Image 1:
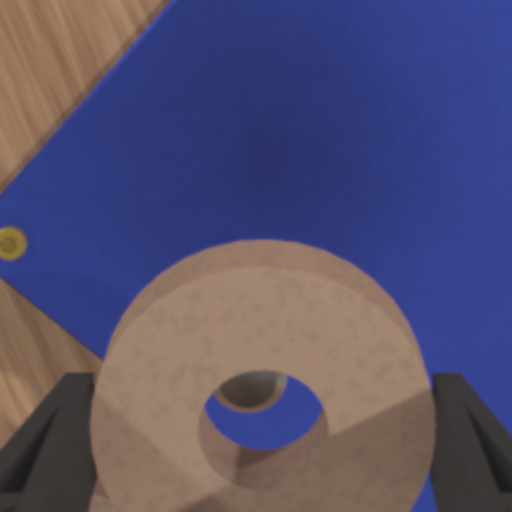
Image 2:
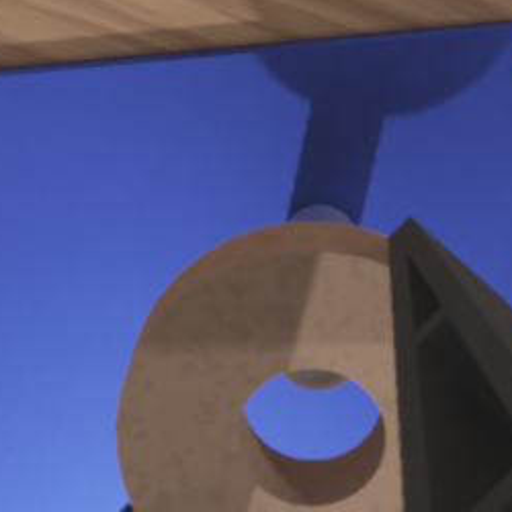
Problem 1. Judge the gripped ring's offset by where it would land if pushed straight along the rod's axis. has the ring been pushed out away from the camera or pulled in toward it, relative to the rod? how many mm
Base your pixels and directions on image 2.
pushed out away from the camera, 2 mm
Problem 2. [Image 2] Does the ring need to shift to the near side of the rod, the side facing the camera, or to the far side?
near
